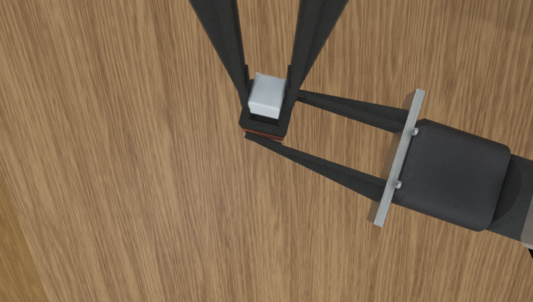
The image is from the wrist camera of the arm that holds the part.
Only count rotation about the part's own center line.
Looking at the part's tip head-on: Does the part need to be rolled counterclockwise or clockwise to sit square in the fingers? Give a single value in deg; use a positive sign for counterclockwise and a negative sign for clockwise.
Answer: -13
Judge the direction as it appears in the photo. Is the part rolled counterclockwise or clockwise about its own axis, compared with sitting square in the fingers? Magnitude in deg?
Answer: 13 deg clockwise
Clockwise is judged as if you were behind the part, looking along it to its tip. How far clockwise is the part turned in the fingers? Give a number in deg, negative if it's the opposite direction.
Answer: 13
